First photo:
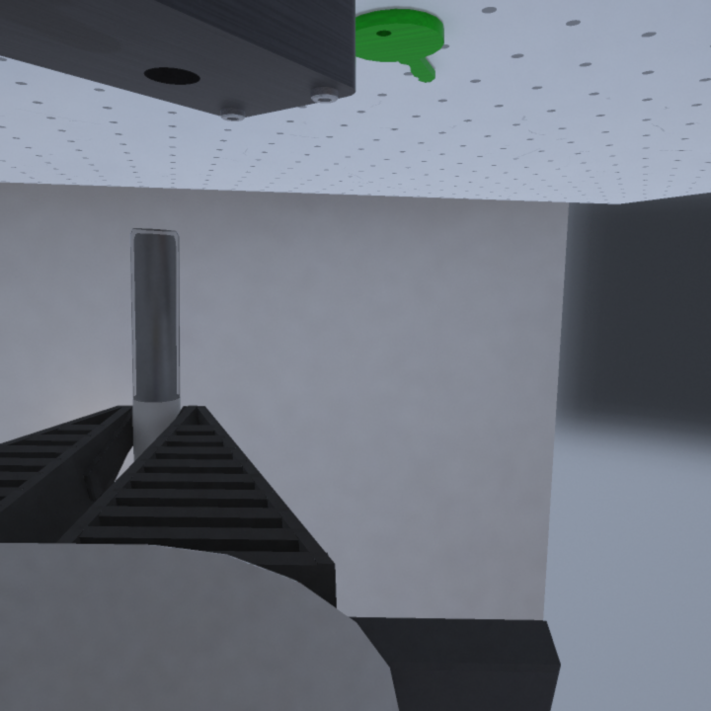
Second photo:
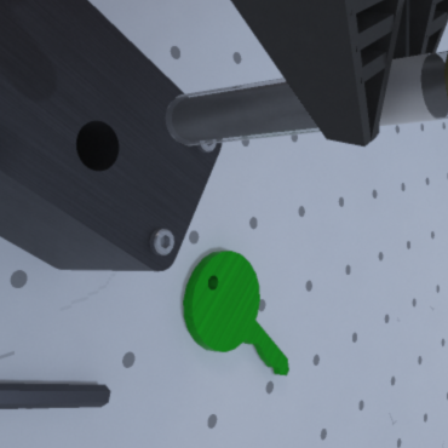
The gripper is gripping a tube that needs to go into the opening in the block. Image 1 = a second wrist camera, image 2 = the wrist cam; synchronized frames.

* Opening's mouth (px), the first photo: (172, 76)
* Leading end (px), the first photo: (155, 229)
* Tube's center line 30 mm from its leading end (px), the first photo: (156, 396)
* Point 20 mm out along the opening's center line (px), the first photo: (178, 195)
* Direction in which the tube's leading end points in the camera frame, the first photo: [0.05, -0.99, -0.16]
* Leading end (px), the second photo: (183, 120)
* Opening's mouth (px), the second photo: (98, 145)
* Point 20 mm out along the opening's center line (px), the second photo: (177, 136)
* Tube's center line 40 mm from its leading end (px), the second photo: (400, 91)
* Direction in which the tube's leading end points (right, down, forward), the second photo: [-0.84, 0.07, 0.53]
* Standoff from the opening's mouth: 26.2 mm
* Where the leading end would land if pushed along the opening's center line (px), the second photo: (76, 134)
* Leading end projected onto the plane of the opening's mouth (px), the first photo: (145, 69)
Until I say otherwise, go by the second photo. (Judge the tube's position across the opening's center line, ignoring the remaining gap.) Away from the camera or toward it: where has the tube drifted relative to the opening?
Toward it
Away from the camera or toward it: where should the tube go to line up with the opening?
Away from it
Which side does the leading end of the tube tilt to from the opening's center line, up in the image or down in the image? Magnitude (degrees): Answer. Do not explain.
0°
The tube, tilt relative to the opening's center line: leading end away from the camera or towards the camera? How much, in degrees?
Away, 3°
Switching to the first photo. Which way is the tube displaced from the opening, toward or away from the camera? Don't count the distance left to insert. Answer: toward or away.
toward
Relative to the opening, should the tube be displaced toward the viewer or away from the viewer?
Away from the viewer
